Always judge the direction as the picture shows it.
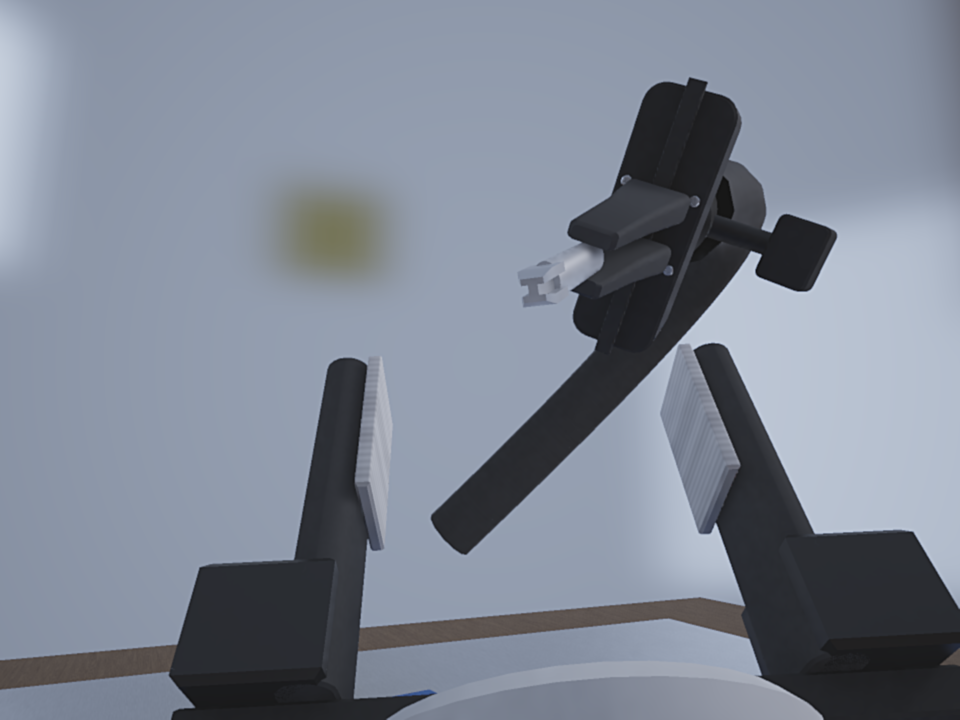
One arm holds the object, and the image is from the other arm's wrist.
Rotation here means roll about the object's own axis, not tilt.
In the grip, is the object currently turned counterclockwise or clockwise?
counterclockwise
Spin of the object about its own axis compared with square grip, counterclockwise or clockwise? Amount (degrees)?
counterclockwise, 26 degrees
